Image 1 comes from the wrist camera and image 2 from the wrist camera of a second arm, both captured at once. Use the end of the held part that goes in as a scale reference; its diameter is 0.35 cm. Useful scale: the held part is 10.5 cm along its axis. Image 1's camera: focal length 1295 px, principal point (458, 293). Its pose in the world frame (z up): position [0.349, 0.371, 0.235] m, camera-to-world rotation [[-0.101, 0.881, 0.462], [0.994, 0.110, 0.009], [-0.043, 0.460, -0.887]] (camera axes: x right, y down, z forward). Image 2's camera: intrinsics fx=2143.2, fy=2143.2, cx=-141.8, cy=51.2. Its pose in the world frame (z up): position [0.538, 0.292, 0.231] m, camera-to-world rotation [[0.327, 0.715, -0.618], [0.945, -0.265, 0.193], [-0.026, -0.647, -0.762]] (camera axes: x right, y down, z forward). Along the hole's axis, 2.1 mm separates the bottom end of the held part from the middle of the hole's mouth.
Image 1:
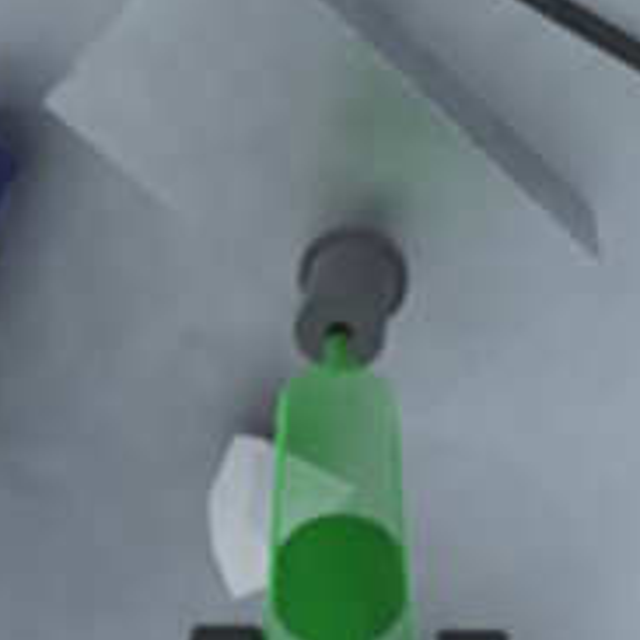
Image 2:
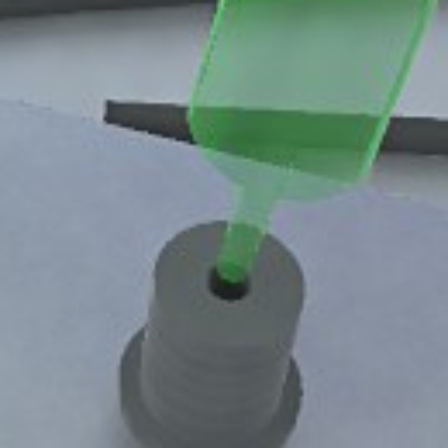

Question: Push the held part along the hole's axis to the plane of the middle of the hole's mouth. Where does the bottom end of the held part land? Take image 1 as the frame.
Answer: (339, 334)
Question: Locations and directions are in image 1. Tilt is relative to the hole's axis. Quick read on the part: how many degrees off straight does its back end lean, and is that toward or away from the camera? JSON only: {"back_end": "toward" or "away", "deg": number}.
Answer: {"back_end": "toward", "deg": 2.1}
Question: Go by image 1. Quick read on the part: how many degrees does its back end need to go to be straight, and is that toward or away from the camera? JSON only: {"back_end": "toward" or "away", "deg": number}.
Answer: {"back_end": "away", "deg": 2.1}
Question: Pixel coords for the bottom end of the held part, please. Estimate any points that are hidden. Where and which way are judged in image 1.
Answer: (337, 341)
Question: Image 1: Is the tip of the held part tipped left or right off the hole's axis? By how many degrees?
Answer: 7.1° left
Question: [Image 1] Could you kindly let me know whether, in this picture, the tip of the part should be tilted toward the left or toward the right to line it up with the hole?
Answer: The tip should be tilted toward the right.
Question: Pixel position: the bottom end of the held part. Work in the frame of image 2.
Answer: (232, 269)
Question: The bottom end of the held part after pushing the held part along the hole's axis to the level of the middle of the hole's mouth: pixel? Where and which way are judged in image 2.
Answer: (229, 283)
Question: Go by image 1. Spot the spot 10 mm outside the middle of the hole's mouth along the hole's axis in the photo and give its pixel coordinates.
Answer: (330, 368)
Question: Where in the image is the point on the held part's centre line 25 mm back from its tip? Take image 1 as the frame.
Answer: (338, 435)
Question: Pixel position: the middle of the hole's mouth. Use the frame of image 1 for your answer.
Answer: (339, 333)
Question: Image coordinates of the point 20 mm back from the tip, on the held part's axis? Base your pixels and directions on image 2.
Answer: (284, 121)
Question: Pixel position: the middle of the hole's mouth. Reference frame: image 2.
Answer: (229, 282)
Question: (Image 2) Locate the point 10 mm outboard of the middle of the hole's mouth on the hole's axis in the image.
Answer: (241, 217)
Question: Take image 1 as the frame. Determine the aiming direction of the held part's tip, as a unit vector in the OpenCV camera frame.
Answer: [-0.09, -0.46, 0.89]
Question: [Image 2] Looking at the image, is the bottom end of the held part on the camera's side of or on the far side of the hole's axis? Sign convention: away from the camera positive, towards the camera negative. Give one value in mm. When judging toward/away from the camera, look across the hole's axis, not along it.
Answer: -0.1
